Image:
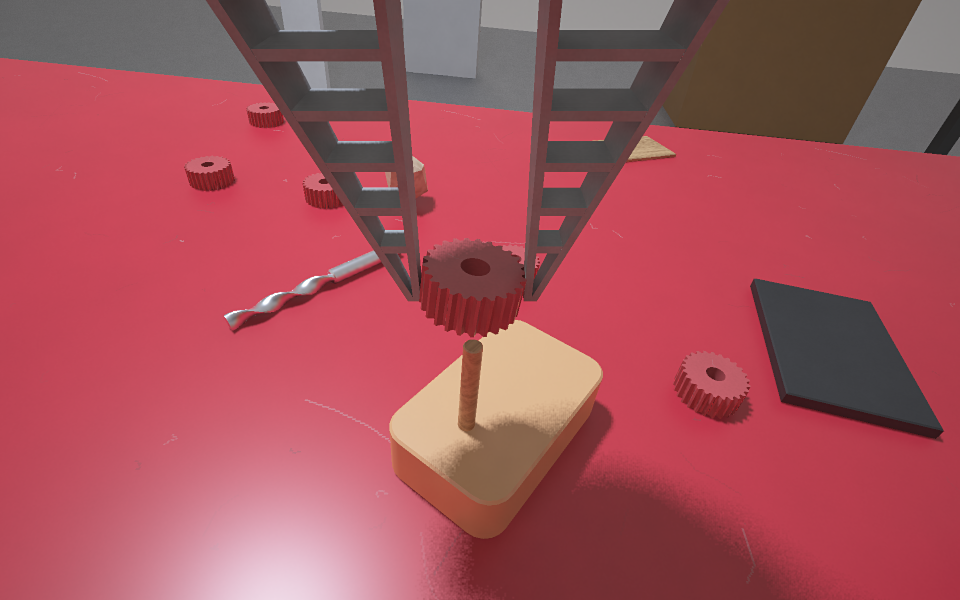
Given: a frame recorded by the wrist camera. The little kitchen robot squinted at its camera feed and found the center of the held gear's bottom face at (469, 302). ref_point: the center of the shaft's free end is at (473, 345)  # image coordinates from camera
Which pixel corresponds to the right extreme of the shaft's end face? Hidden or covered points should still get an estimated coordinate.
(483, 346)
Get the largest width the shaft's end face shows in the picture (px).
20 px
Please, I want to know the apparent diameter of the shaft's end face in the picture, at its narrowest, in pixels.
14 px
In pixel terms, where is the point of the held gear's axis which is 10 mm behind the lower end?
(474, 273)
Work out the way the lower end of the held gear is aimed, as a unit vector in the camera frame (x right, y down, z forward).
[-0.15, 0.77, 0.63]
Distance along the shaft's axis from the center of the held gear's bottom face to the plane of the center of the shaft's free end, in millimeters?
13 mm
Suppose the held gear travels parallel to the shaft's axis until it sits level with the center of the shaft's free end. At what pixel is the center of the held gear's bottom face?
(466, 338)
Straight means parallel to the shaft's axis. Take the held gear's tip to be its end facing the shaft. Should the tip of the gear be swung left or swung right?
It should be swung right.
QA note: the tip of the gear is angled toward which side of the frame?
Left
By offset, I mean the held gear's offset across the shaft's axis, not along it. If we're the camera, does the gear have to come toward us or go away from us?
toward us
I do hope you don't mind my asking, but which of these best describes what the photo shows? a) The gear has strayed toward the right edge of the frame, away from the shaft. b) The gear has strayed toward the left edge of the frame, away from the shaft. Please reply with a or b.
b
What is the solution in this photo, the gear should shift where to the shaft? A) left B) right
B
